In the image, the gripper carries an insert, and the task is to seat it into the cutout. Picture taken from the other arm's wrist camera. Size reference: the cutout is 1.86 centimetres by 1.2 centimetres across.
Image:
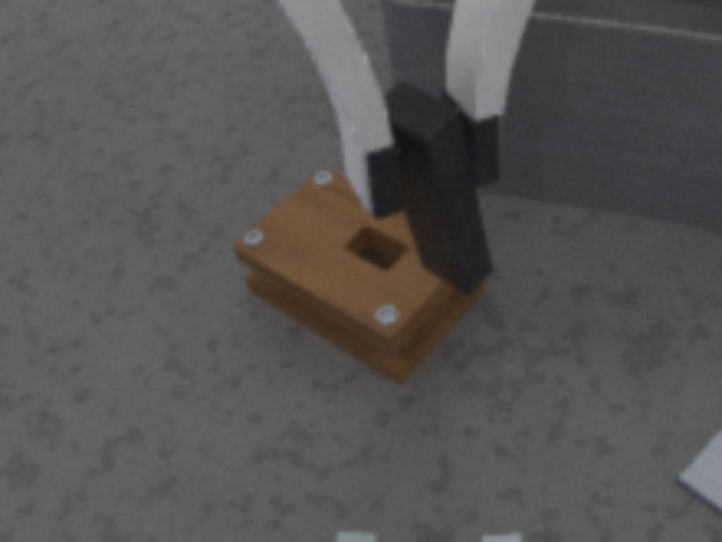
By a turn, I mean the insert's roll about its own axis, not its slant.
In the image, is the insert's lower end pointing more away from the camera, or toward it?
Away
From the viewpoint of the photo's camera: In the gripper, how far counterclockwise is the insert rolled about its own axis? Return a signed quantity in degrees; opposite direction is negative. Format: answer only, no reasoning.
25
